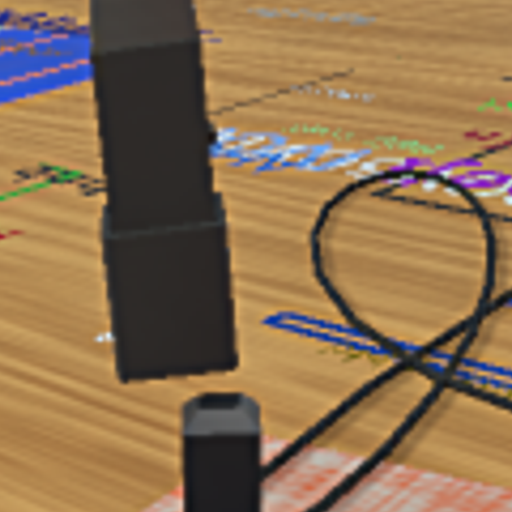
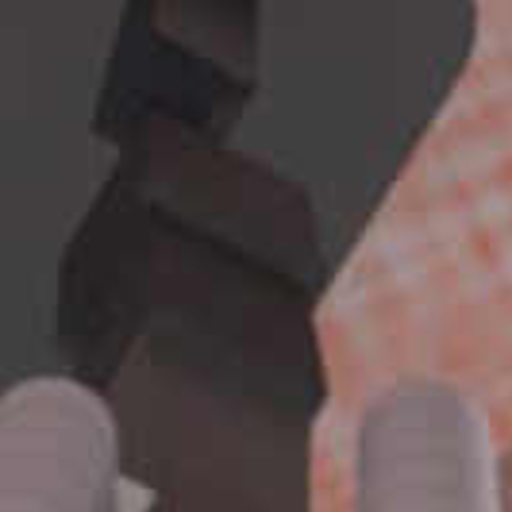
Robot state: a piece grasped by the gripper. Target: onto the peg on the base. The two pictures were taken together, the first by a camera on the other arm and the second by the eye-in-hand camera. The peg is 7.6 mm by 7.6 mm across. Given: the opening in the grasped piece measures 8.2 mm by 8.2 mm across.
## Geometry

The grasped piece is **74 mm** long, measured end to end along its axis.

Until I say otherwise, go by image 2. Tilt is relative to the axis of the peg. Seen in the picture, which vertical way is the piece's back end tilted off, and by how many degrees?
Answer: Down, 2°

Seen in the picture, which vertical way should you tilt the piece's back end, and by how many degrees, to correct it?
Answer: Up, 2°

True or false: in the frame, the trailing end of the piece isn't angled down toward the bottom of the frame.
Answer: False

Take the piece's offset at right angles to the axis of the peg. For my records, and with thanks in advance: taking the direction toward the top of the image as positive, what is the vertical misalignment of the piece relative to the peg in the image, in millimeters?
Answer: -6 mm

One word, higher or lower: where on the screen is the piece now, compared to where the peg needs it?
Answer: lower

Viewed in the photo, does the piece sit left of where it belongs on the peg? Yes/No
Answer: No

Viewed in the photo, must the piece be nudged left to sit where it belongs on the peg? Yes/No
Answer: Yes

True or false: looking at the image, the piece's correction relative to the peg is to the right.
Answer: False

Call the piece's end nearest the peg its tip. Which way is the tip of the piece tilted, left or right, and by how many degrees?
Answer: Left, 3 degrees

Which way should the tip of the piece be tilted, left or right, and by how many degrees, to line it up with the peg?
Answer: Right, 3 degrees
